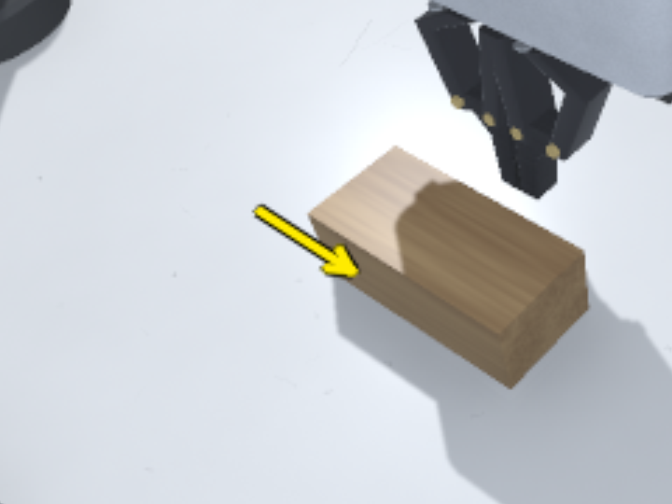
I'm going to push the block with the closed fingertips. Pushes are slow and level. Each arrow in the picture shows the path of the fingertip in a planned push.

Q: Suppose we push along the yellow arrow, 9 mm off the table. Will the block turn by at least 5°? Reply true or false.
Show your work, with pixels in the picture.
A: The push goes from (259, 211) to (351, 270).
In the picture, it goes mostly right.
The center of mass is at (450, 261). Projected to the push's height, it's at (453, 272).
The push's line passes below the center of mass.
Pushing right, below the center of mass, turns it counterclockwise.
Answer: true
